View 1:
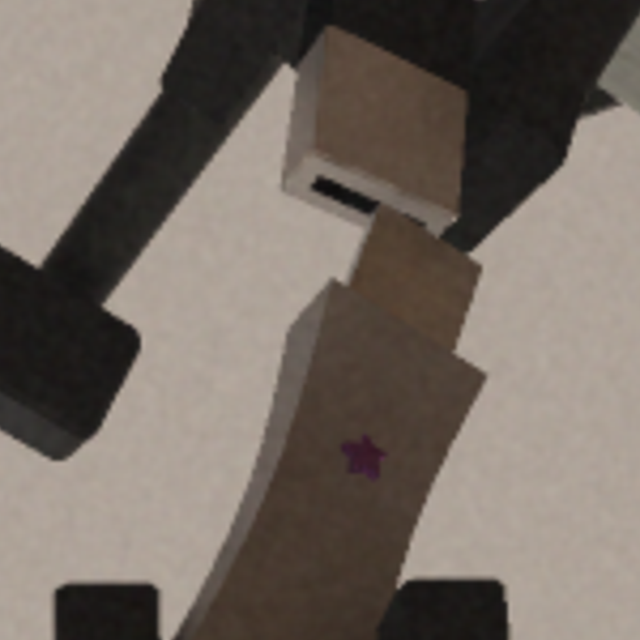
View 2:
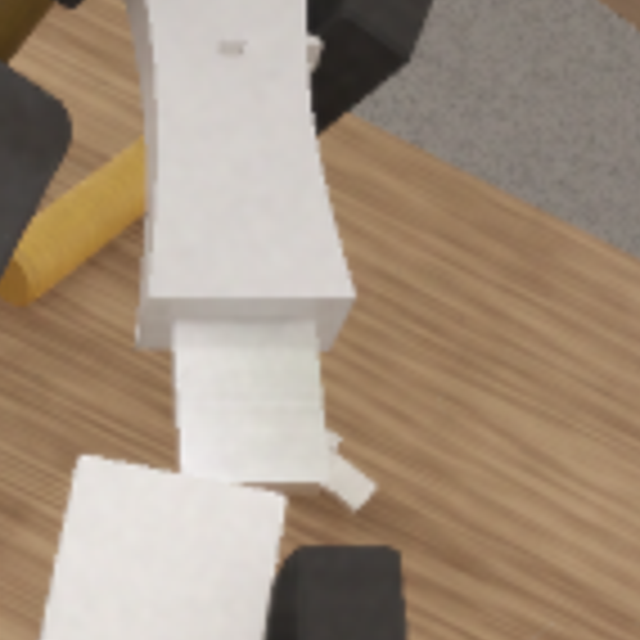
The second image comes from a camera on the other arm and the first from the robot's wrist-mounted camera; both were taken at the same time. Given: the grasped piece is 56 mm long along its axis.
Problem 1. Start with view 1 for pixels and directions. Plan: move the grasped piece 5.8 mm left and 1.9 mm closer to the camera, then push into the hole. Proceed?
No. Swing the grasped piece's rear end 11 degrees right and 7 degrees farther from the camera, pivoting on its leading end. Then make that move, and guide it straight in.
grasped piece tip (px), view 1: (427, 239)
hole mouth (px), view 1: (368, 206)
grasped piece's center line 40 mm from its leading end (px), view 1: (304, 576)
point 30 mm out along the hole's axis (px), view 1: (337, 480)
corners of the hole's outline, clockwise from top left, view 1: (319, 174), (427, 223), (415, 236), (307, 188)
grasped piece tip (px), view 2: (253, 487)
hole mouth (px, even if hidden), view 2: (177, 489)
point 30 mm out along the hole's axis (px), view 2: (238, 167)
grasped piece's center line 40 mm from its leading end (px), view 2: (222, 68)
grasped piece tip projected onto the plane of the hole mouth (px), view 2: (249, 510)
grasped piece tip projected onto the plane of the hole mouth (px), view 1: (429, 222)
